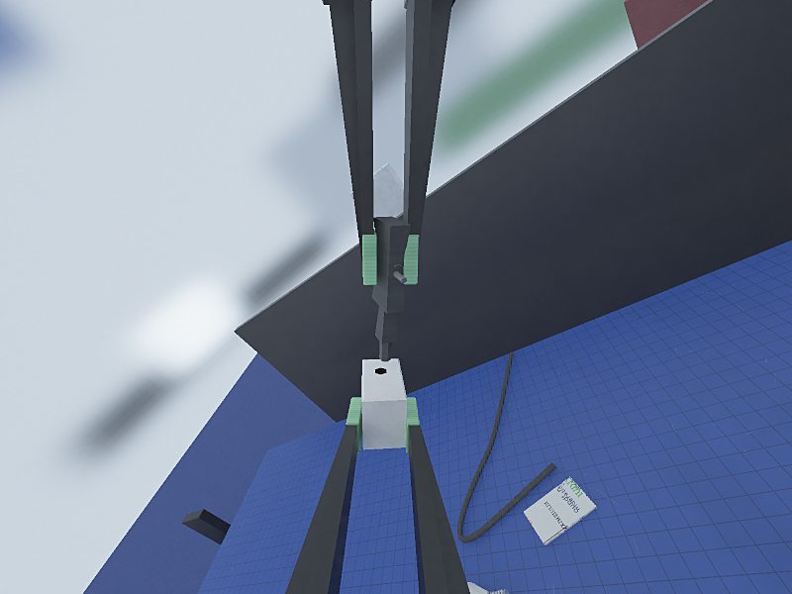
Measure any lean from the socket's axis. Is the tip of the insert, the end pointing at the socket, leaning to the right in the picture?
No

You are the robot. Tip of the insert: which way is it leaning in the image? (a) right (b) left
b

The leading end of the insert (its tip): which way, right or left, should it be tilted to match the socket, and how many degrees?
Right, 2°

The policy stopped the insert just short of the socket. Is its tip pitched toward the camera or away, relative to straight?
Its tip is pitched away from the camera.

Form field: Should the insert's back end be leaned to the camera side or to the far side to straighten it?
The back end should be leaned 6° to the far side.

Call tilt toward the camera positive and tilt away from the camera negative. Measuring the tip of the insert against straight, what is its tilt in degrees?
-6°

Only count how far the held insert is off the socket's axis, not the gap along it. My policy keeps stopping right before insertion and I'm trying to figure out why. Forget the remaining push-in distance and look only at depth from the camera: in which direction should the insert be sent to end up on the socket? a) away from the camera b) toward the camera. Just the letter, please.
a

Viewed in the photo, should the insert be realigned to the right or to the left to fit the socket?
Left

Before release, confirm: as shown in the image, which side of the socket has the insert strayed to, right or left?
Right

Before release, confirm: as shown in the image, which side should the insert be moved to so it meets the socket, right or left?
Left
